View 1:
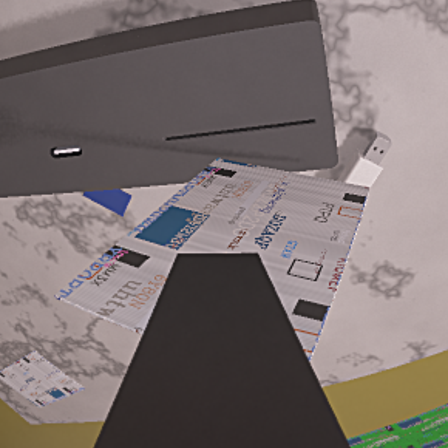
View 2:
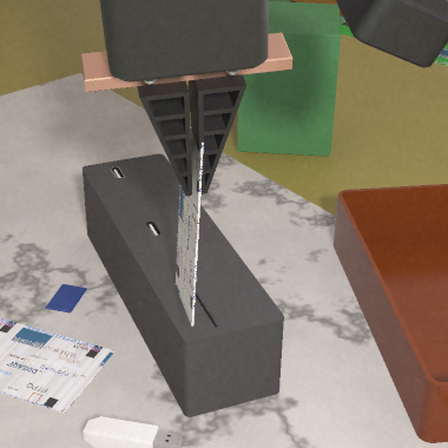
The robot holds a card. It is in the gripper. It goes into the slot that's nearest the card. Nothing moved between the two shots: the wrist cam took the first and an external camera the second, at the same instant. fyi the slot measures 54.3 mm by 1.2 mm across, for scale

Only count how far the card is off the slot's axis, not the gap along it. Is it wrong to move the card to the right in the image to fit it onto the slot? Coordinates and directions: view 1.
Yes

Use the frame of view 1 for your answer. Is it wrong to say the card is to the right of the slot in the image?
No

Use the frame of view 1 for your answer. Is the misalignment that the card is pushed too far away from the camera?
Yes

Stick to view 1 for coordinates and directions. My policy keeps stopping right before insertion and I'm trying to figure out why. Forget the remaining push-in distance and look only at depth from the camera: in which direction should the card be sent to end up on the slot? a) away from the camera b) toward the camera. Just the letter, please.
b
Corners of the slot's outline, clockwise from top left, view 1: [166, 138], [311, 120], [311, 123], [167, 141]
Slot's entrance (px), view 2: [197, 296]
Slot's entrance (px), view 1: [237, 131]

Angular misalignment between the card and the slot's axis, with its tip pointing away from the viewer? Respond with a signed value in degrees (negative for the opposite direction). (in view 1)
4

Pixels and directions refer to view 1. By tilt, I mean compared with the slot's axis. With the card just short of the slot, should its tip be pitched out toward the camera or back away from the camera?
Out toward the camera
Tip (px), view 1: [291, 173]
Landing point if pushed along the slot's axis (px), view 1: [292, 159]
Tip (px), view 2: [183, 304]
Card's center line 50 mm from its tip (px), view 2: [189, 205]
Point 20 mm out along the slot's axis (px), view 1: [228, 157]

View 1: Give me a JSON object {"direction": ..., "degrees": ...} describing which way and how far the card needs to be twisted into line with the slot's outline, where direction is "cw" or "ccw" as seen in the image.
{"direction": "ccw", "degrees": 12}

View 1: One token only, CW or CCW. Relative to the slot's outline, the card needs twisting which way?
CCW
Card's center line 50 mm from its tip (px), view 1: [234, 249]
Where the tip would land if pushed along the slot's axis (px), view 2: [184, 321]

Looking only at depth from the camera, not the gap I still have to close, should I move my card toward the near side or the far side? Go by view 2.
Toward the far side.

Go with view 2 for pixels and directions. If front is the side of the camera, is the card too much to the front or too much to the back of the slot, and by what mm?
Too much to the front, 21.1 mm.
